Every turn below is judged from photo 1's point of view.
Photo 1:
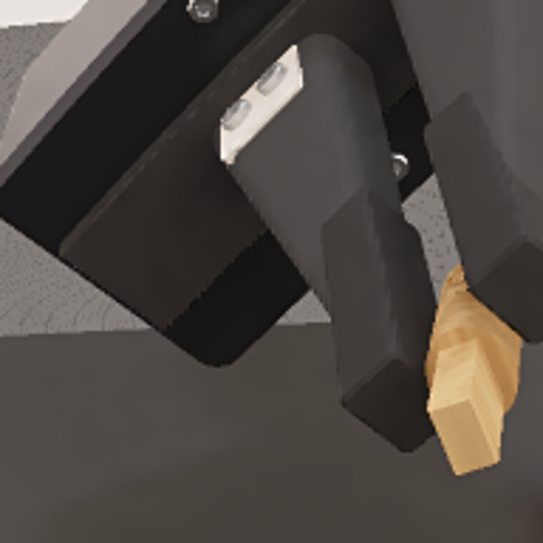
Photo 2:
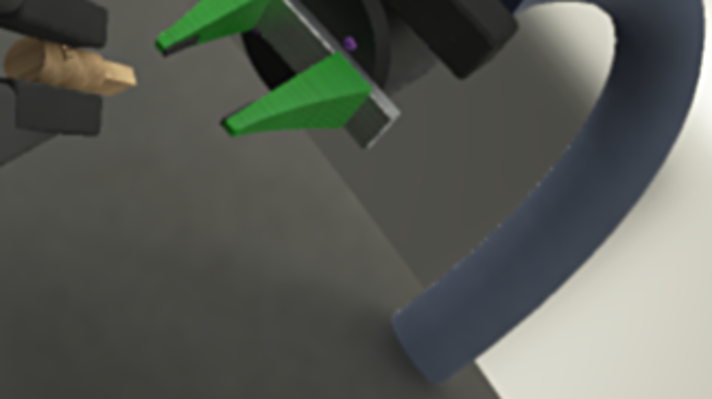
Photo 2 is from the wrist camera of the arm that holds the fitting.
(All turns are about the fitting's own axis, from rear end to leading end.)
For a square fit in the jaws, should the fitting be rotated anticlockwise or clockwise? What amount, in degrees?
anticlockwise, 23°

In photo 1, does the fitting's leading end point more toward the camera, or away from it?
toward
